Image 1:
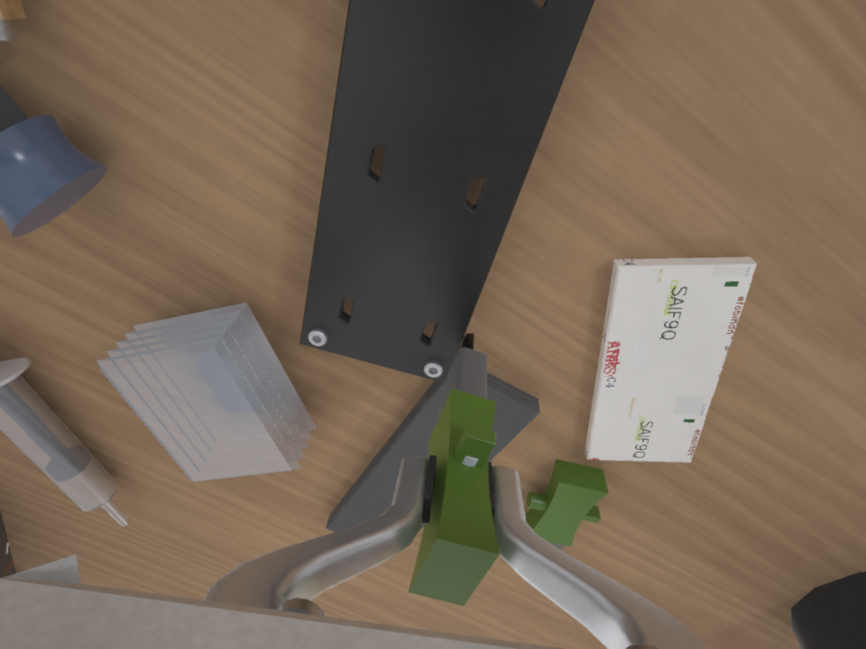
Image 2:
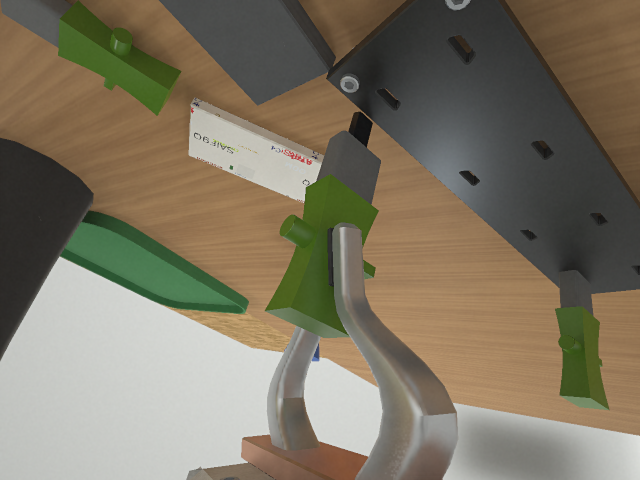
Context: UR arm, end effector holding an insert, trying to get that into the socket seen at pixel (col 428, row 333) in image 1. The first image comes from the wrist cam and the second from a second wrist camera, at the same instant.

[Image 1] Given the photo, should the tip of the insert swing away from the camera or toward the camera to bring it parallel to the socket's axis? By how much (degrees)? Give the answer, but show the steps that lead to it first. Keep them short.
Tip at (466, 342)
50 mm back along its center line: (457, 477)
If it were straight, that would be at (457, 477)
The difference has a component of 0.0 px away from the camera
At about 2.98 px/mm, that's 0.0 / 2.98 = 0.0 mm
Its tail end leans asin(0.0 / 50) = 0° that way
=> 0°
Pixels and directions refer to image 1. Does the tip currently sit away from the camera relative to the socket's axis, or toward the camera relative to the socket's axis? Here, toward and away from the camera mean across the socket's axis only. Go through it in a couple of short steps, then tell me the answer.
Image 1: tip at (466, 342), socket at (428, 333)
Image 2: tip at (364, 118), socket at (388, 98)
Let g be the gap along the axis, d the offset away from image 1's camera, and s the offset to the right in image 1
s ≈ 11.7 mm
In image 1 it looks 0.5 mm out along the axis: 0.59 g + 0.81 d - 0.05 s = 0.5
In image 2 it looks 7.6 mm out along the axis: 0.65 g - 0.34 d + 0.68 s = 7.6
Solving: g = 0.1 mm, d = 1.3 mm
=> away
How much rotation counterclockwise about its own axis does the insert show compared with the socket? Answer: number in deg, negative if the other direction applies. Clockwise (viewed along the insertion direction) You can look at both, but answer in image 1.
-1
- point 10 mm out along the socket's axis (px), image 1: (424, 354)
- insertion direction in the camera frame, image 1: [0.09, -0.56, 0.82]
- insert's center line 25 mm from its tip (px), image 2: (348, 176)
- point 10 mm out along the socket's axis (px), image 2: (383, 121)
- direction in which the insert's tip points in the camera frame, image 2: [0.24, -0.85, 0.47]
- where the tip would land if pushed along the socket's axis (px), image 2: (364, 118)
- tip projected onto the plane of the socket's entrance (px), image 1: (466, 341)
